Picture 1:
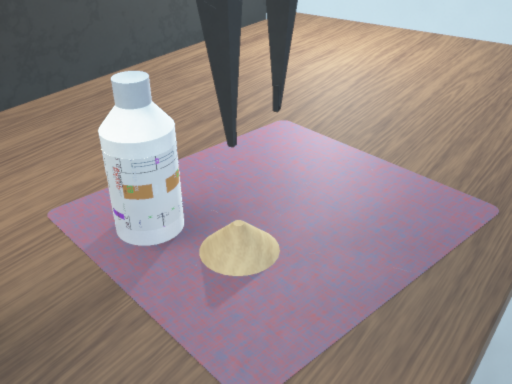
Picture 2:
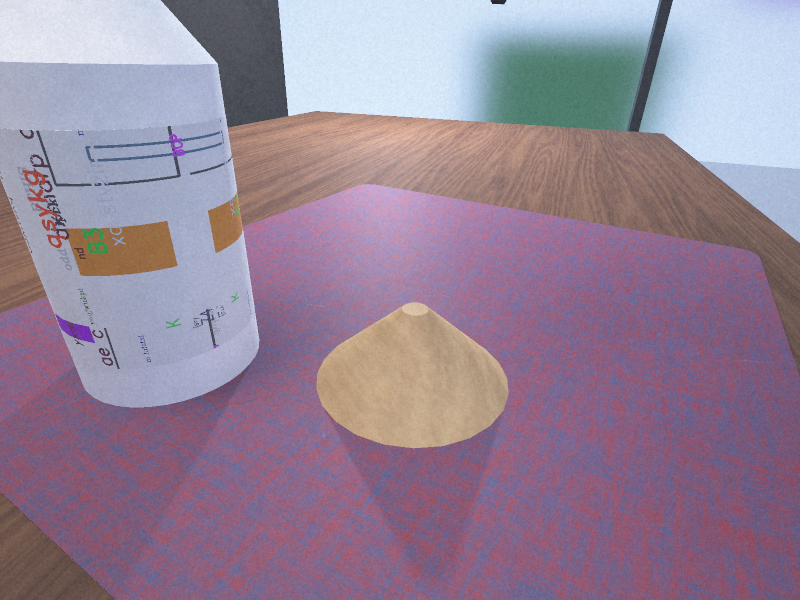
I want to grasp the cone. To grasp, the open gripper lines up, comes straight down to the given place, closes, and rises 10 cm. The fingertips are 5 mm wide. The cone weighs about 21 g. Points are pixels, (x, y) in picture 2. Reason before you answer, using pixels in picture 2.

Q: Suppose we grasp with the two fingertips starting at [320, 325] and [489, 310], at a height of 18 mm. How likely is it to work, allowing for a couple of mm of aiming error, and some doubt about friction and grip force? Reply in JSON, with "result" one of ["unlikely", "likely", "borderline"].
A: Way in: clear.
The fingers overlap it by 6 mm from their tips.
They meet a corner or a slope.
That's too steep for friction to hold.
Answer: {"result": "unlikely"}
